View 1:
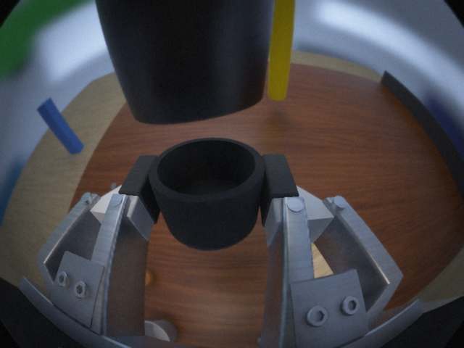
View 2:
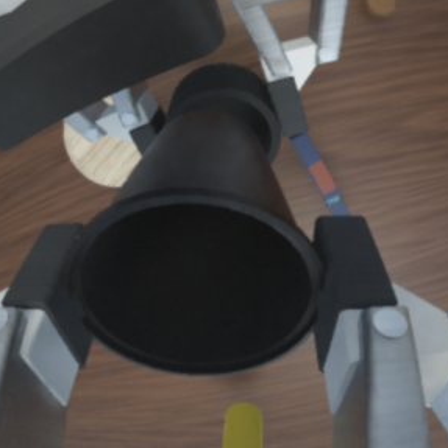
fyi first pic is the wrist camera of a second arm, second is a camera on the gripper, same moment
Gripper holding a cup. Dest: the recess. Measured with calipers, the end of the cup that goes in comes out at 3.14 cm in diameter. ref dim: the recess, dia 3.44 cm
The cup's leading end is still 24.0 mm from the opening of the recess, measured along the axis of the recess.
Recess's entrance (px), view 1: [205, 160]
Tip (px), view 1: [196, 95]
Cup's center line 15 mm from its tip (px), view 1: [189, 34]
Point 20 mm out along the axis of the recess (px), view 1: [200, 103]
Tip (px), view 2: [207, 162]
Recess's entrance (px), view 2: [221, 141]
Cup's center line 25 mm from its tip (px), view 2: [202, 213]
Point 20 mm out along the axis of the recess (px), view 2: [220, 176]
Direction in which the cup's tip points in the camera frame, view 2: [-0.01, -0.67, 0.74]
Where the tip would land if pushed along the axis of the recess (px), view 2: [210, 121]
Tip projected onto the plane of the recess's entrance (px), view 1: [204, 175]
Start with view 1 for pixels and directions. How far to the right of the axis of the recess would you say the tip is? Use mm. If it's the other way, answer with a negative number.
-0.9
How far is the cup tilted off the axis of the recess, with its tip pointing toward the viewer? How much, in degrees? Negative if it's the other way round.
-6.7
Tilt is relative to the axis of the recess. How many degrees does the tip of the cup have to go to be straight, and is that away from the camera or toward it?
6.7°, toward the camera
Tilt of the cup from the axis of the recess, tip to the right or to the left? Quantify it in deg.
3.7 degrees right
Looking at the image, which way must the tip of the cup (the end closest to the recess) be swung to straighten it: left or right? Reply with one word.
left
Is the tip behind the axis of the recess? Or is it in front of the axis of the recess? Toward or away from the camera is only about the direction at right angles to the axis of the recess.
In front
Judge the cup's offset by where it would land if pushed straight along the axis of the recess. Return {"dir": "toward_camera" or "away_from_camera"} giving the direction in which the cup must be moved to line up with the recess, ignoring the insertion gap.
{"dir": "away_from_camera"}
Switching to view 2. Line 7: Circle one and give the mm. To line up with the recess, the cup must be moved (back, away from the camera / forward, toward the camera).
Back, away from the camera, 7.6 mm
